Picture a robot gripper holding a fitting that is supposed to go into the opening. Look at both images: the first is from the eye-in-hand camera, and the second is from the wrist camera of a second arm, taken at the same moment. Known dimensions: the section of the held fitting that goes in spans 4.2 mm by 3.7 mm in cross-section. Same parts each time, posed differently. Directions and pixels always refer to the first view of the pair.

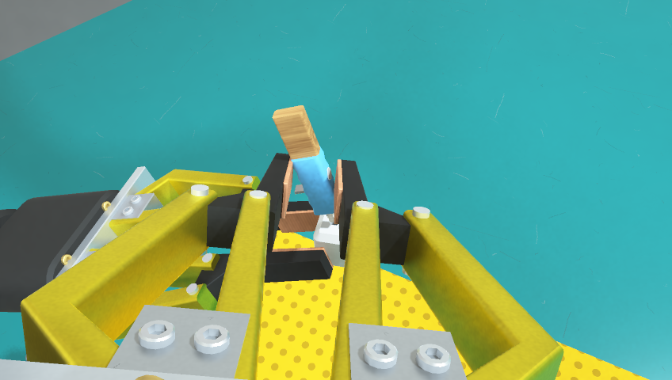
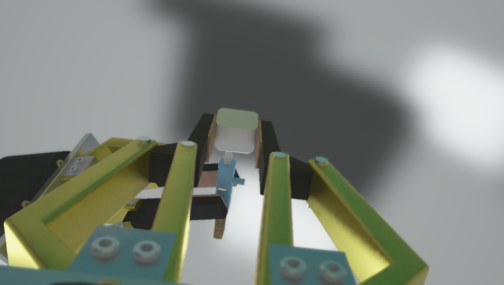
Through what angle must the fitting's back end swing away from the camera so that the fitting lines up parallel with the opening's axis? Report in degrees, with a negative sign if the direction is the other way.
-4

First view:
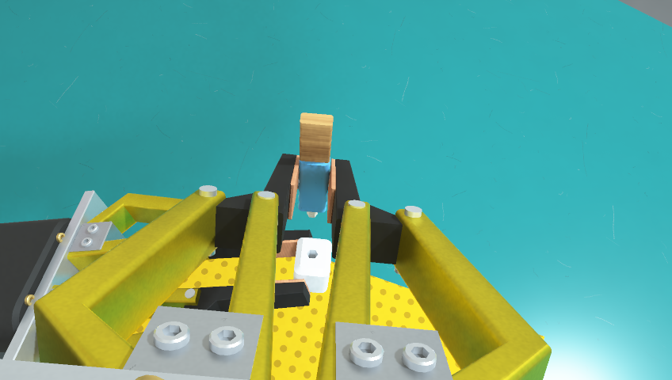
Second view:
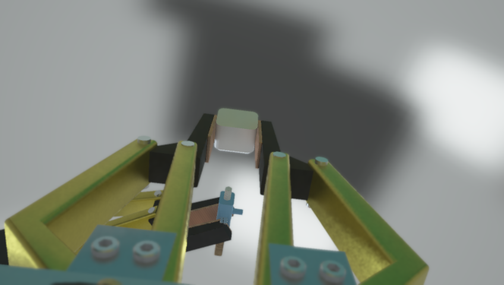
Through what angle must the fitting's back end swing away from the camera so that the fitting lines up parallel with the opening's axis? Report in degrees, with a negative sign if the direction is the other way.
2

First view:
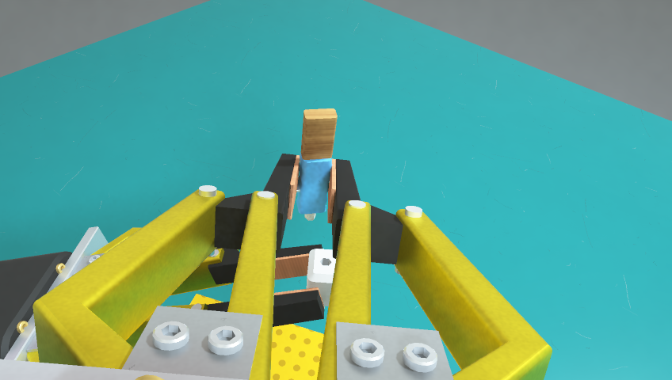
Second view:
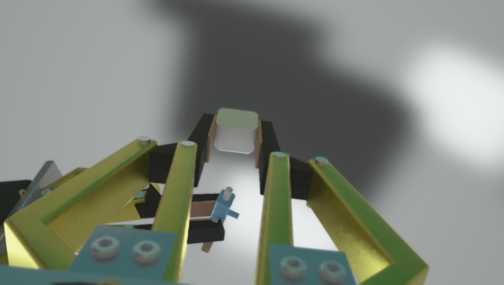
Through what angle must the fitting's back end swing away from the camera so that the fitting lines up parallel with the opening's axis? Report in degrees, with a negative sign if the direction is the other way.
10
